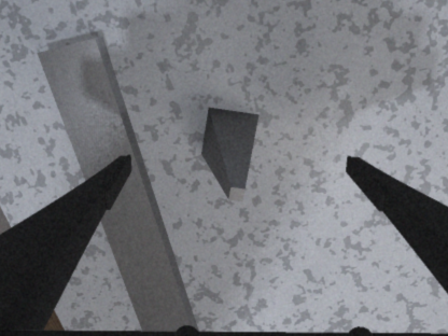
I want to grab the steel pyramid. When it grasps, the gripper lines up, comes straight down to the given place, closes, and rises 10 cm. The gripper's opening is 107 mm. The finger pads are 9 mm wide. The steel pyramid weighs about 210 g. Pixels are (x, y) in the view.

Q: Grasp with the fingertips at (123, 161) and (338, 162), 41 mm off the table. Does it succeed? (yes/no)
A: yes
